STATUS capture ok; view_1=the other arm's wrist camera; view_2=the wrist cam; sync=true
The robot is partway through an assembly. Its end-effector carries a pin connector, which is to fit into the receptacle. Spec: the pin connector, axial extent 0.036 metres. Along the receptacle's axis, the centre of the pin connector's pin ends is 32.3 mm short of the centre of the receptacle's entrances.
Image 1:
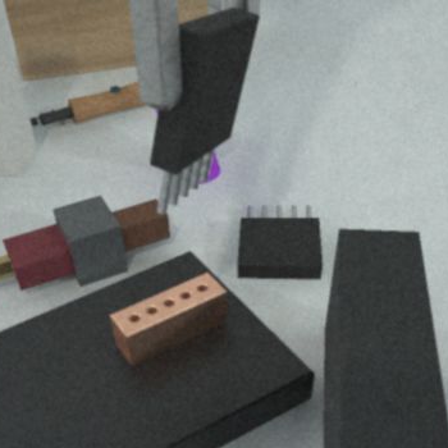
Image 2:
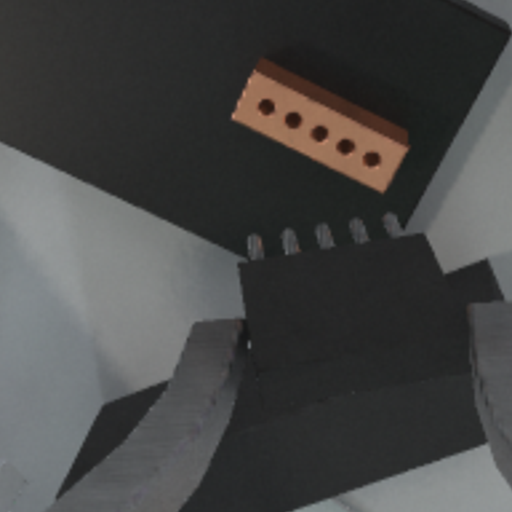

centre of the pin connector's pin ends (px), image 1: (183, 195)
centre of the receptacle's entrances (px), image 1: (168, 302)
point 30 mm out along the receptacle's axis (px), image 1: (158, 204)
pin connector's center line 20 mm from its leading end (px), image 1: (202, 104)
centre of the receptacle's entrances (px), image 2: (319, 134)
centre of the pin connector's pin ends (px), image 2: (322, 229)
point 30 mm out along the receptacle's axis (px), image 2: (305, 189)
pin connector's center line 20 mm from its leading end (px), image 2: (344, 302)
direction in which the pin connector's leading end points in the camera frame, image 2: [-0.17, -0.51, 0.84]
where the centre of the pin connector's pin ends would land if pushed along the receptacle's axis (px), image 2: (335, 164)
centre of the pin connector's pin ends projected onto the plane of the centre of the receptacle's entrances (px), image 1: (191, 302)
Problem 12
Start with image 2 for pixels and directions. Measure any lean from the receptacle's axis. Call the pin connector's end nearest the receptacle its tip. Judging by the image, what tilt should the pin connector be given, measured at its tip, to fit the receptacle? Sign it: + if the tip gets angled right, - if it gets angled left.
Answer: 14.3°
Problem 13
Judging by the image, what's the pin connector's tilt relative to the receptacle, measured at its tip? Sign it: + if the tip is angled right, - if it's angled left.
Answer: -14.3°
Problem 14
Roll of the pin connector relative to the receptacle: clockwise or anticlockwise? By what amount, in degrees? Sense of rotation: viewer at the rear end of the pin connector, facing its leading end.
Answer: 31.7° anticlockwise
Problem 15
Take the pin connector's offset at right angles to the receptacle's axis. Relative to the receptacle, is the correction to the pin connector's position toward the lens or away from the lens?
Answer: Toward the lens
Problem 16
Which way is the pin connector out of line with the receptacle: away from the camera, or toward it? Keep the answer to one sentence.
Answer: It is out of line away from the camera.
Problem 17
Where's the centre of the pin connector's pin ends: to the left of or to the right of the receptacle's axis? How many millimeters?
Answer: 3.8 mm right
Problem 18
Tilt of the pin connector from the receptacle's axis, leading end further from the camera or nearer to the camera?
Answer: nearer
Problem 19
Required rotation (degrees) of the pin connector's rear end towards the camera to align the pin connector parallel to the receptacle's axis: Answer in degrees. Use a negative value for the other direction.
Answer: 5.7
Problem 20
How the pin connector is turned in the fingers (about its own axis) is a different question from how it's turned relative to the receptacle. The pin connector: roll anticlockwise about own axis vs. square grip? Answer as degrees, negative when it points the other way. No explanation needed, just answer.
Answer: -1.1
